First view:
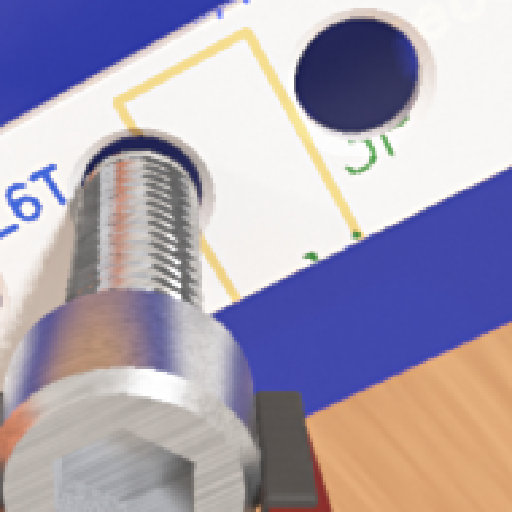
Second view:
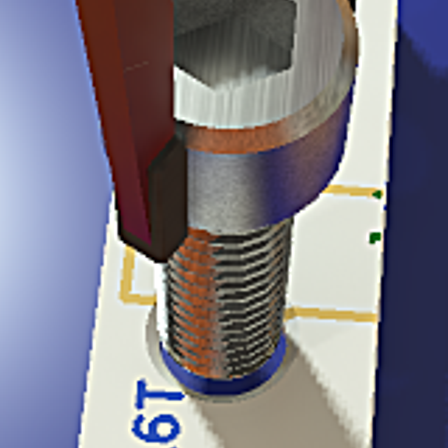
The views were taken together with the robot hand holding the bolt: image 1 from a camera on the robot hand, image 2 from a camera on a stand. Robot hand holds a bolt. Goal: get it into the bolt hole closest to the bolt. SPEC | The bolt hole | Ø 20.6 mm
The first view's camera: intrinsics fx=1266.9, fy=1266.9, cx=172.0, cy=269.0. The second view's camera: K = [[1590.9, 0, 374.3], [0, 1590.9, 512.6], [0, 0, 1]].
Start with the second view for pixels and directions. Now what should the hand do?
It's lined up and straight, so push it straight in.
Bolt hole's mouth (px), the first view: (140, 198)
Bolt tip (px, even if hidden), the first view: (139, 203)
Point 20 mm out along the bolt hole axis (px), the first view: (137, 249)
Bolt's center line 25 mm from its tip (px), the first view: (135, 276)
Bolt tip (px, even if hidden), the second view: (220, 326)
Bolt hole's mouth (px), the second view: (222, 333)
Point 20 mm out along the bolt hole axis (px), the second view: (219, 270)
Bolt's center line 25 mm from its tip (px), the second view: (222, 247)
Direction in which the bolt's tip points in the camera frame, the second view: [-0.10, 0.34, 0.93]
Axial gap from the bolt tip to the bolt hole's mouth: 2.6 mm
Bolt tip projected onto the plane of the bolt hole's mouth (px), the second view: (221, 333)
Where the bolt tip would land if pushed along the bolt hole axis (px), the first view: (140, 197)
